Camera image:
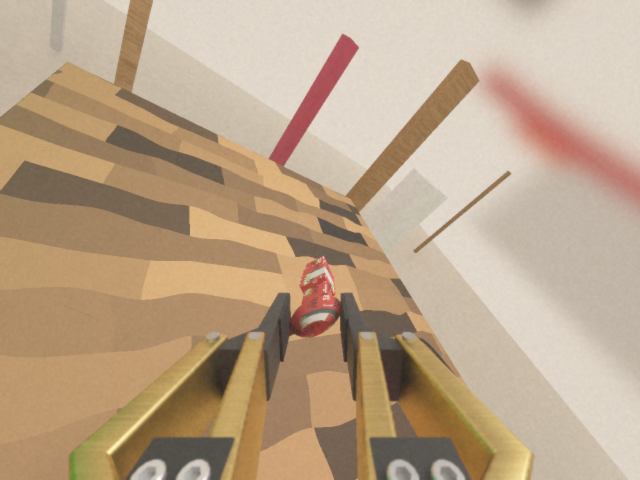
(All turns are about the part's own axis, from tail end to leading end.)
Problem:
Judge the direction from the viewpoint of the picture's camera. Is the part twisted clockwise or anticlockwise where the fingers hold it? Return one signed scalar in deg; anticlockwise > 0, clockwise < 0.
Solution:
26

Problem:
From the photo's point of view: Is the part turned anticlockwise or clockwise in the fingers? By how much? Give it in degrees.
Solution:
anticlockwise, 26°

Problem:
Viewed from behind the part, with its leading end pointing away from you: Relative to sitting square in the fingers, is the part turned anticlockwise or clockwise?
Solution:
anticlockwise

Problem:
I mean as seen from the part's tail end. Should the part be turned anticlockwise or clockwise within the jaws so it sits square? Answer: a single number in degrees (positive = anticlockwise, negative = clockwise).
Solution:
-26
